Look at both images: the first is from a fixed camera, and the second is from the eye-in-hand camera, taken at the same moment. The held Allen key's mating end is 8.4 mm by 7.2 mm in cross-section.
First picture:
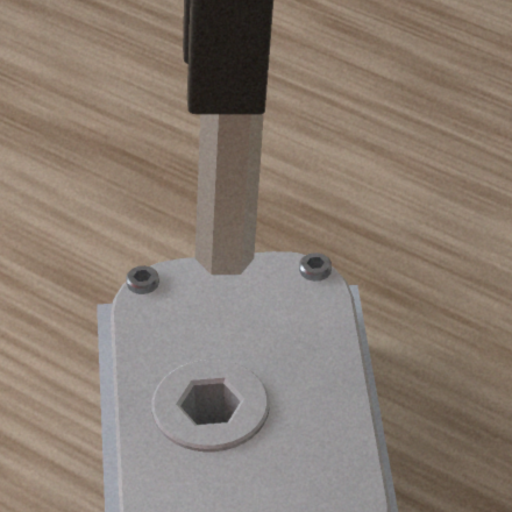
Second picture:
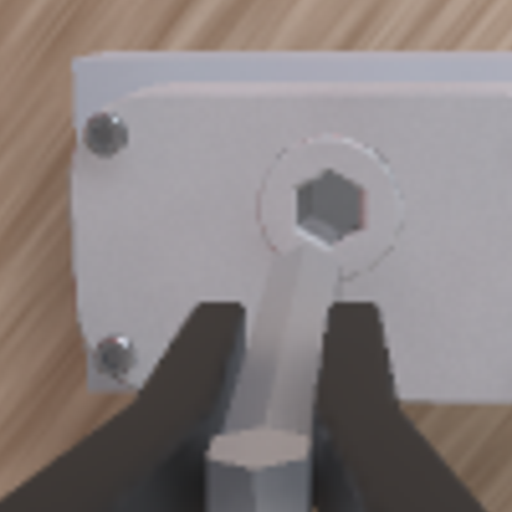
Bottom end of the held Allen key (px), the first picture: [224, 261]
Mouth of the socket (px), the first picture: [210, 401]
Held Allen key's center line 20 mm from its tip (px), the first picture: [230, 142]
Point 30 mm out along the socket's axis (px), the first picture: [202, 261]
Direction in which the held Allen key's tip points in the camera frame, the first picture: [-0.06, 0.76, 0.65]
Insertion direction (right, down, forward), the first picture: [0.01, 0.67, 0.75]
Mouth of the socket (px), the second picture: [328, 209]
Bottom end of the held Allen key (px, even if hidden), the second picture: [306, 278]
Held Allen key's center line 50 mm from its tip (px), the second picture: [270, 453]
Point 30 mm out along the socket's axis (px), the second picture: [279, 254]
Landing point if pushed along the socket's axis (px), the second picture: [347, 235]
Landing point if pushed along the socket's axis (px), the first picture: [229, 388]

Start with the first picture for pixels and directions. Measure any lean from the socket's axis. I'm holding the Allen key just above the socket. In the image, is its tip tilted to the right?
No

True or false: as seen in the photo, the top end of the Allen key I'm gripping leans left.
False

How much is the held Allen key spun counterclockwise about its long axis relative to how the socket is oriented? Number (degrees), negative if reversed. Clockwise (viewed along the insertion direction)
-1

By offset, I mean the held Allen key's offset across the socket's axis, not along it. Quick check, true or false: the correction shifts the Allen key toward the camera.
True

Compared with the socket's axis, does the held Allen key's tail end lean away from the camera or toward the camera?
Away

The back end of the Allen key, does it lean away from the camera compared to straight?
Yes

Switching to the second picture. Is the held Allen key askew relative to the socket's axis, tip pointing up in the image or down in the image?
Up
